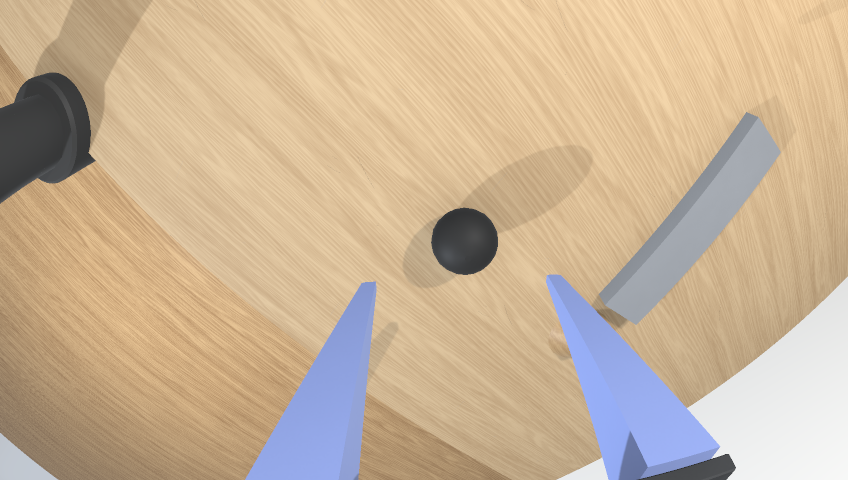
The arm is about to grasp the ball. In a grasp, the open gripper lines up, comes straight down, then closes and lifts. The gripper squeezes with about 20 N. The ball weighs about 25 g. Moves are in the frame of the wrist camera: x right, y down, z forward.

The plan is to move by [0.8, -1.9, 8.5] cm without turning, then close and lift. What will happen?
It's held firmly, and lifts cleanly.

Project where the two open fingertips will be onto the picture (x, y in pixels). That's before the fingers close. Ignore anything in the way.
[404, 240] and [519, 236]

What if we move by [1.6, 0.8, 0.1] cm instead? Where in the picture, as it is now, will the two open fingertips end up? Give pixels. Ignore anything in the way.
[412, 302] and [577, 294]

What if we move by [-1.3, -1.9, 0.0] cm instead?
[347, 241] and [519, 235]

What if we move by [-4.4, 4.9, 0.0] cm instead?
[284, 386] and [445, 387]

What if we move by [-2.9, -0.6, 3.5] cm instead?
[329, 265] and [472, 260]
